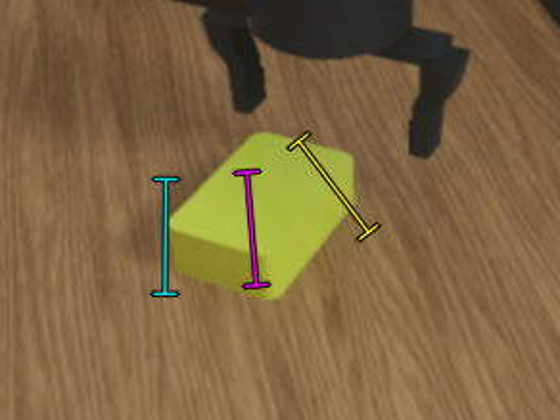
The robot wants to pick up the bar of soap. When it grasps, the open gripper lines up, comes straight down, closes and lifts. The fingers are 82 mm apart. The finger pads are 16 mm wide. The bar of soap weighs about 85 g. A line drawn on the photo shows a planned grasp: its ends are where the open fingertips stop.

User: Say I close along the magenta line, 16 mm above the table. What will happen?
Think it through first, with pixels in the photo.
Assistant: Open fingertips: [246, 172] and [256, 285]
Way in: a finger hits the bar of soap at [229, 159].
Answer: A finger hits the bar of soap on the way in.
